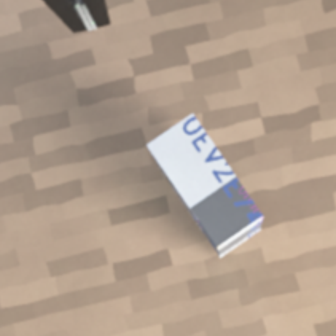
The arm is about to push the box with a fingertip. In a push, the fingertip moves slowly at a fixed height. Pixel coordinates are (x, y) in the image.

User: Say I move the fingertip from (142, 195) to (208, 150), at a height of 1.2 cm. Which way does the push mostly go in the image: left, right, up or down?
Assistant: right

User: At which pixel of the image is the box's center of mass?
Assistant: (207, 190)

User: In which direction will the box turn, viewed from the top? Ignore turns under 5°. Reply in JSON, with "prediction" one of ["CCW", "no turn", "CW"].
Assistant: {"prediction": "CW"}
